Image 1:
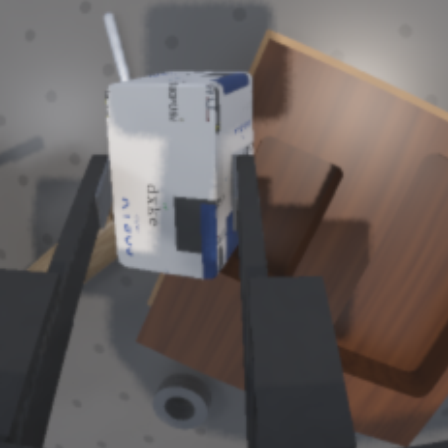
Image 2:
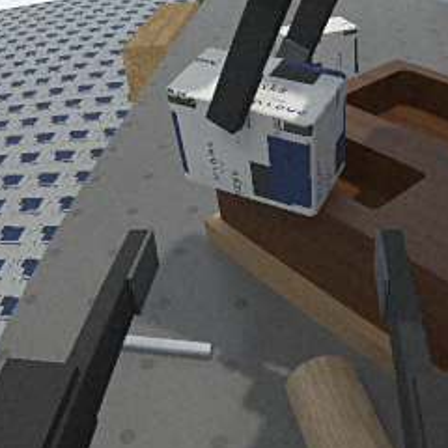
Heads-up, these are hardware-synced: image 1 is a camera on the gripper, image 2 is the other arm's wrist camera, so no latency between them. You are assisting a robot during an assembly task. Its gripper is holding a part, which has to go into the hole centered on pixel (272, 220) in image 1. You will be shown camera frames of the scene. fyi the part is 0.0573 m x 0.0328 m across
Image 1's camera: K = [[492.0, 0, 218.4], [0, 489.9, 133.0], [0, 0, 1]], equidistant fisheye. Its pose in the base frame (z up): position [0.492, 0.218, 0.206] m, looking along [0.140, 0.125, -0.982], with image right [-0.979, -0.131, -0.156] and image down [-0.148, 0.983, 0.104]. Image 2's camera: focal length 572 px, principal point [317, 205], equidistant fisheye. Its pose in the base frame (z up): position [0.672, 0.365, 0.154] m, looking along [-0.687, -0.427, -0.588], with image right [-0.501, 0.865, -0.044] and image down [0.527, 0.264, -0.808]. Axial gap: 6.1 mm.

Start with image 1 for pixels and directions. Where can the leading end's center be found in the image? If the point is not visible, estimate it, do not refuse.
[209, 150]
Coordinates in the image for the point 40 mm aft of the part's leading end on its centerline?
[164, 181]
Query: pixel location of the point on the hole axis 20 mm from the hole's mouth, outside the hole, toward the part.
[270, 236]
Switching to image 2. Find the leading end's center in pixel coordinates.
[264, 170]
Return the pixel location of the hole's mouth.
[349, 165]
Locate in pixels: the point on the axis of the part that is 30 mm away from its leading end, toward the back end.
[258, 110]
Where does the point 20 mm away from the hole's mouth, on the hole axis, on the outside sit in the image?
[348, 123]
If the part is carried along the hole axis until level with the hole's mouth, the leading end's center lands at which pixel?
[265, 183]
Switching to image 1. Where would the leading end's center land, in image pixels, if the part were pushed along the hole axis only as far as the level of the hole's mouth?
[211, 147]
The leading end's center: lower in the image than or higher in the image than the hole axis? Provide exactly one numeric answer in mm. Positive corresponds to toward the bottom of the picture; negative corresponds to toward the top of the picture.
-27.3
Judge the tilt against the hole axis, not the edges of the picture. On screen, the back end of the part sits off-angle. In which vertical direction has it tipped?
Down
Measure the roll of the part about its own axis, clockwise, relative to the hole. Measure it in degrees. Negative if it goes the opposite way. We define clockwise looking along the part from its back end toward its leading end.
-23
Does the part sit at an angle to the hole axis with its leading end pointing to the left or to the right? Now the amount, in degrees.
Right, 9°
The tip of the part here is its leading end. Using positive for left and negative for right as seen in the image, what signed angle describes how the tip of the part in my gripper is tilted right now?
-9°
